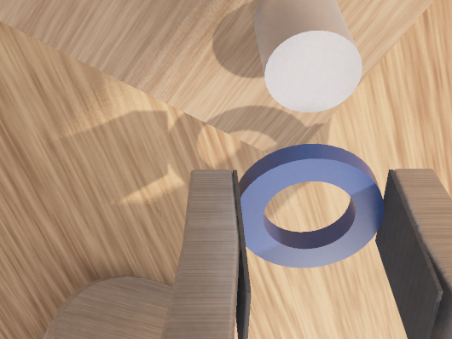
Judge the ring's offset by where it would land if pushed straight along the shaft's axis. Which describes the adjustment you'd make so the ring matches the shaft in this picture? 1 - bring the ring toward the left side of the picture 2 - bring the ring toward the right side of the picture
2
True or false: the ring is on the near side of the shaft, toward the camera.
False
